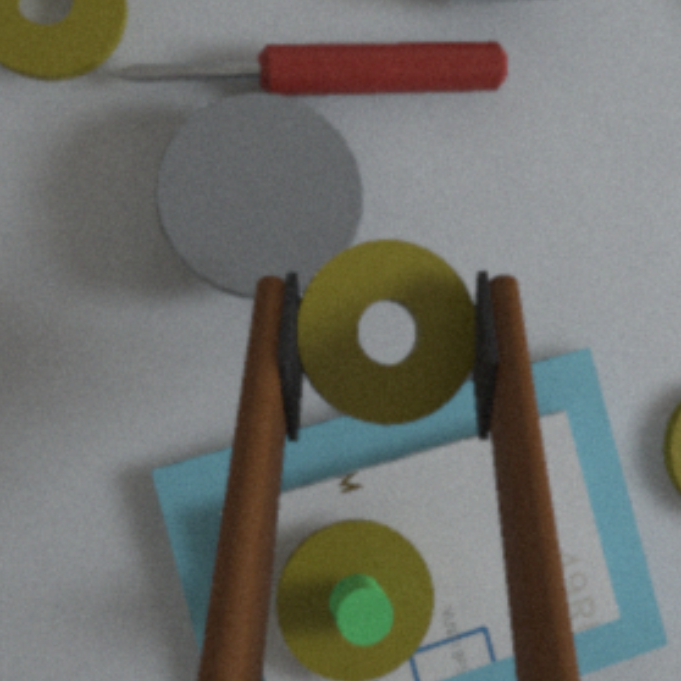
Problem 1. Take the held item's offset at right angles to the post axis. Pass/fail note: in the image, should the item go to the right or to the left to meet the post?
To the left

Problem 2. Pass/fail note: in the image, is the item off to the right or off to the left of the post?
Off to the right

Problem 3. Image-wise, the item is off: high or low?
High

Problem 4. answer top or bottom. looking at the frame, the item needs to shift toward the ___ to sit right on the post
bottom

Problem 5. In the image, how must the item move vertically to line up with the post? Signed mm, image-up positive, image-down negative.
-56.9 mm
